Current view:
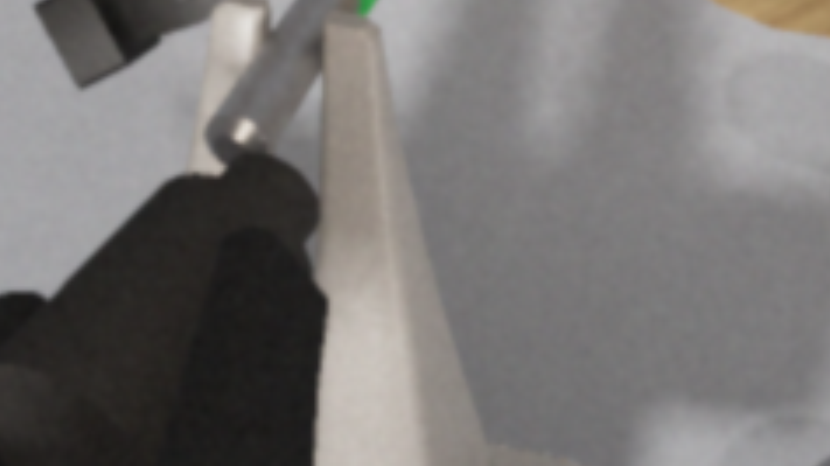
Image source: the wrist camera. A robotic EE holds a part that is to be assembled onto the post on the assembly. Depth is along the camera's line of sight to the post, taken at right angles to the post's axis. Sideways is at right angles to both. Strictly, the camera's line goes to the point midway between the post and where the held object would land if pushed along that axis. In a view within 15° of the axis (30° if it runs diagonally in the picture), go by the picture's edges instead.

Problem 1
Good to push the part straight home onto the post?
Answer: Not yet. Swing the part's back end 5.9 degrees right and 3.8 degrees towards the camera, pivoting on its leading end. Shift the part 6.4 mm left. Then push it straight on.
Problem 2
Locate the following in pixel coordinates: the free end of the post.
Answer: (230, 152)
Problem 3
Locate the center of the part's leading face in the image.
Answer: (273, 194)
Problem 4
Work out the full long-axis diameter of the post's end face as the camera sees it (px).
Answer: 41 px
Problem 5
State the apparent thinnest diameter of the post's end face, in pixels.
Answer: 29 px
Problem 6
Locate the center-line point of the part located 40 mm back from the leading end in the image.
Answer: (74, 439)
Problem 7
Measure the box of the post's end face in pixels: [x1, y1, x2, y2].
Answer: [211, 135, 248, 168]
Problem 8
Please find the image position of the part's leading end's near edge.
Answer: (293, 163)
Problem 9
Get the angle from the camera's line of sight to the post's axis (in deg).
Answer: 43.3 degrees
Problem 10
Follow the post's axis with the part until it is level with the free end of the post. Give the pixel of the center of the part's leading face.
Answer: (278, 185)
